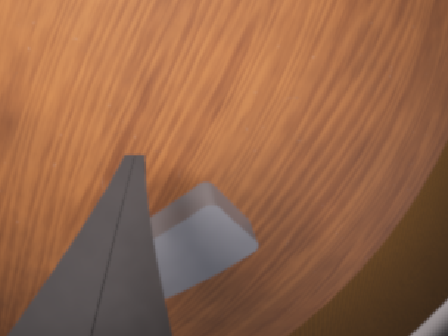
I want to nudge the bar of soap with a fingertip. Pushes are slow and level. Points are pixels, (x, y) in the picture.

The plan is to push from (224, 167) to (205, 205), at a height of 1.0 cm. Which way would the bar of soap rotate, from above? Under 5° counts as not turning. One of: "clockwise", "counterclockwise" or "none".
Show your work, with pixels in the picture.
In the picture, it goes mostly down.
The center of mass is at (183, 247).
The push's line passes through the center of mass.
Pushing down, through the center of mass, slides it with almost no turn.
Answer: none
